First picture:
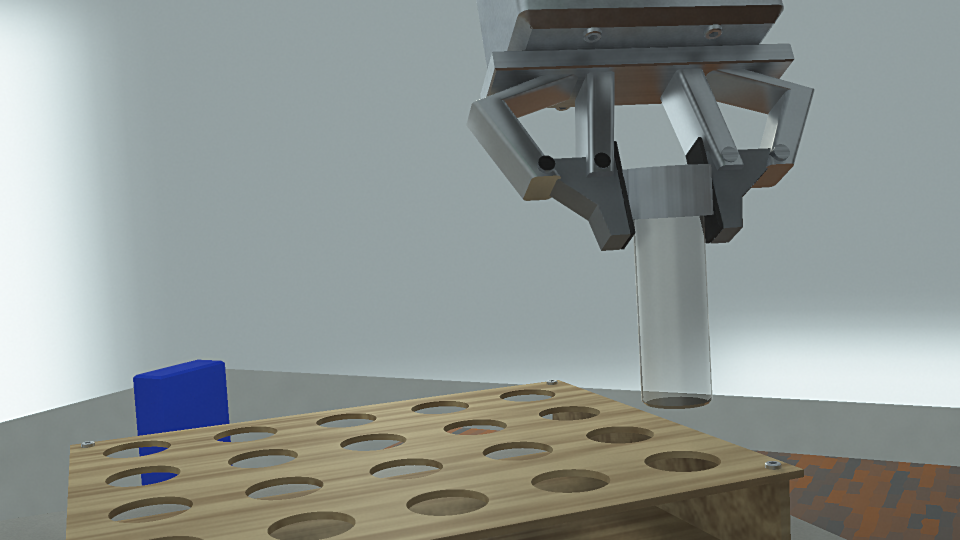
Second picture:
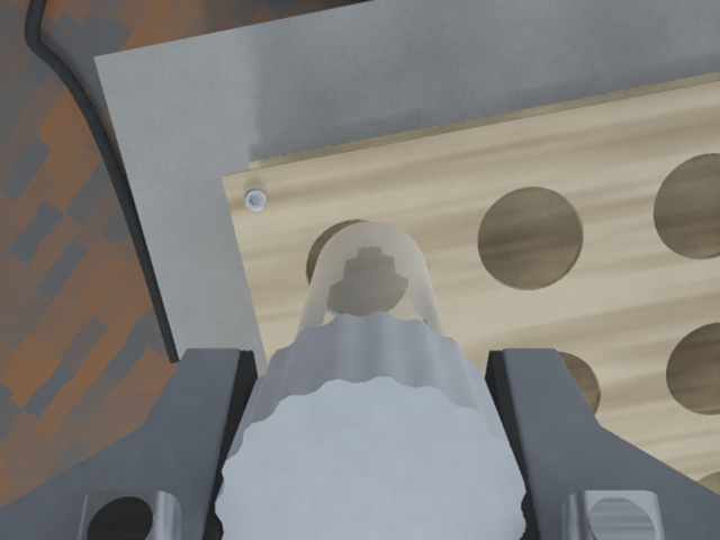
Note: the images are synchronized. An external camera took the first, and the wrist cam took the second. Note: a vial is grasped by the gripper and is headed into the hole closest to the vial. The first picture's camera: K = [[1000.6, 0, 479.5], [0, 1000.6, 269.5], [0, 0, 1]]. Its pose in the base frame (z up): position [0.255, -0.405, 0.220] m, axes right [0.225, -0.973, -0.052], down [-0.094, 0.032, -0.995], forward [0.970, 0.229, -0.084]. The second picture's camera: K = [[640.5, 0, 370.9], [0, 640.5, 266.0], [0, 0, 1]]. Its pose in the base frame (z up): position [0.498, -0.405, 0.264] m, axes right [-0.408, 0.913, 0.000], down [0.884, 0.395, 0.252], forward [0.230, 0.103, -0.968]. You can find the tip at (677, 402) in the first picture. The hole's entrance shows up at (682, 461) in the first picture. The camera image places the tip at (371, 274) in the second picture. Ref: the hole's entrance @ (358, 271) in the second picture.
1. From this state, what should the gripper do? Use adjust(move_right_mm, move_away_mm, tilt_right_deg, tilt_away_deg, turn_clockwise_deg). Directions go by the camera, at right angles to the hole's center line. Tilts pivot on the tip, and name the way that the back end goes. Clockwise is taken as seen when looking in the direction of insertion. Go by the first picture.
adjust(0.9, 4.8, 1, -2, 0)
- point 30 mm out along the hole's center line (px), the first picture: (678, 353)
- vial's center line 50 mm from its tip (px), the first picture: (668, 216)
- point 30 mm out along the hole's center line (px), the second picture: (354, 322)
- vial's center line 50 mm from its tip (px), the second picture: (371, 427)
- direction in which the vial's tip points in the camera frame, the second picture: [0.00, -0.28, 0.96]
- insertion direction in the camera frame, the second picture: [0.00, -0.25, 0.97]
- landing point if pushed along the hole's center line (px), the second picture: (371, 250)
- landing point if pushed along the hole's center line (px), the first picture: (679, 466)

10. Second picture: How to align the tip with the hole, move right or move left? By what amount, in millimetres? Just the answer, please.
left, 3 mm

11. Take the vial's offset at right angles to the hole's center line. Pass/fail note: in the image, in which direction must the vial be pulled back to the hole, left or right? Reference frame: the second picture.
Left
